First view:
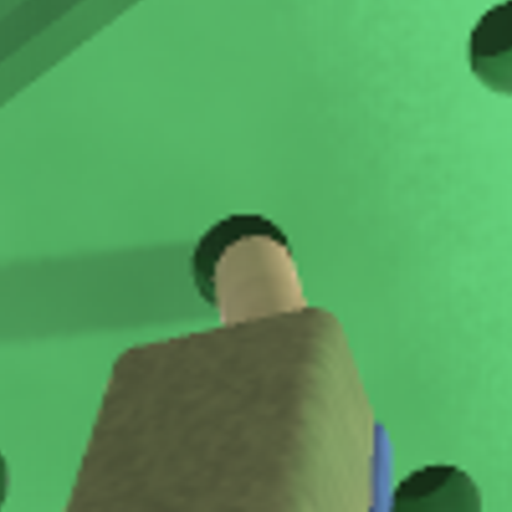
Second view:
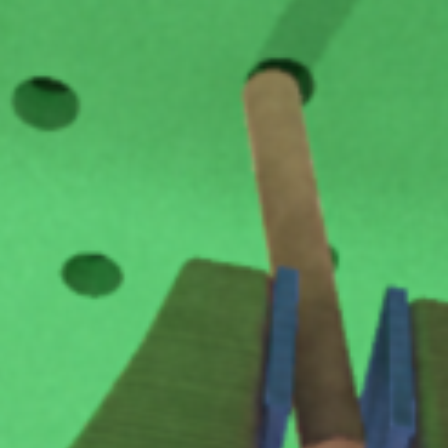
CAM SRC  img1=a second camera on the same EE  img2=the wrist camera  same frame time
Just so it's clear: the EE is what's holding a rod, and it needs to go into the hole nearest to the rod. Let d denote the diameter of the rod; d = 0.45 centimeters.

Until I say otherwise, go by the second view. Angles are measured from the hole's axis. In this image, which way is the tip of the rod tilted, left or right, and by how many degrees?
Left, 9 degrees
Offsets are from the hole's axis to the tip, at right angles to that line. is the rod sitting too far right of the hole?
no
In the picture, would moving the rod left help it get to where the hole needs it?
No
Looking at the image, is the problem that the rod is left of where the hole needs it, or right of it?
It's left of it.
